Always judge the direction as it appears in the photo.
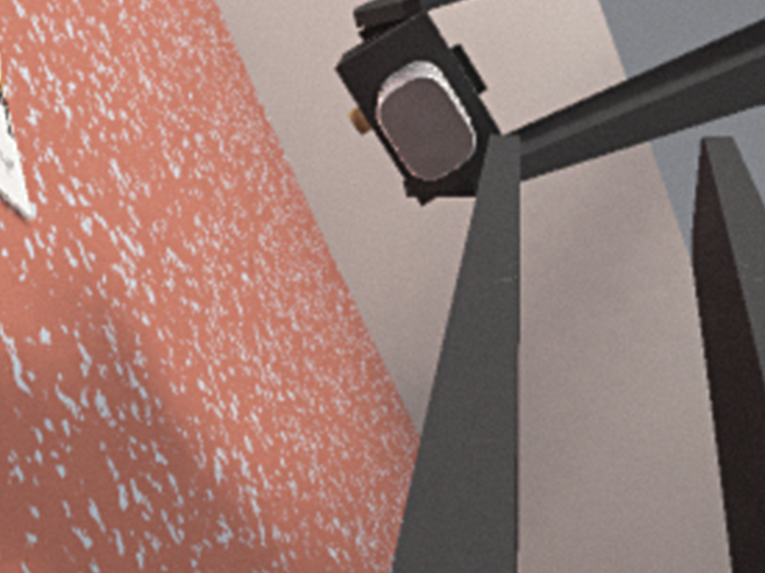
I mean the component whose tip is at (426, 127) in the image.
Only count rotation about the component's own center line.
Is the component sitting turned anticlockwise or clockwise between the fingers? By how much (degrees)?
Anticlockwise, 15.7°
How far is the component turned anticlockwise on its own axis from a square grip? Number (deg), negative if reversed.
15.7
